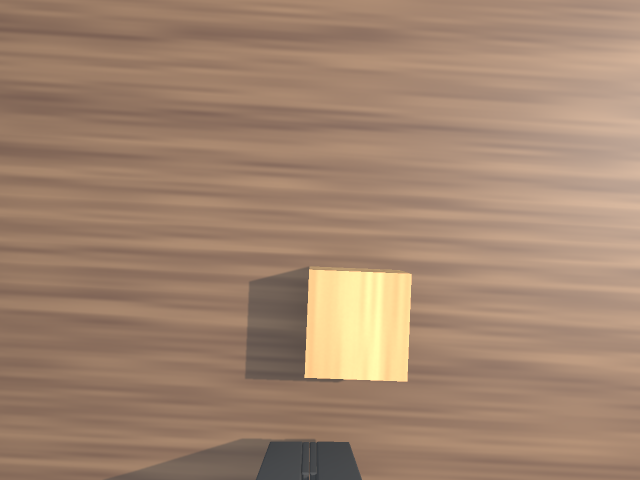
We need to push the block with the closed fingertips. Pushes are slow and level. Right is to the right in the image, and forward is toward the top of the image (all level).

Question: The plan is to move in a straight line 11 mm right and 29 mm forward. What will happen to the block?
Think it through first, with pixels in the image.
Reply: The push goes from [309, 459] to [345, 358].
In the image, it goes mostly up.
The center of mass is at [355, 320].
The push's line passes through the center of mass.
Pushing up, through the center of mass, slides it with almost no turn.
Answer: It slides along with almost no turn.

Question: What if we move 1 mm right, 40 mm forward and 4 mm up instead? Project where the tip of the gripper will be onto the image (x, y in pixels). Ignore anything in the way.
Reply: [314, 322]
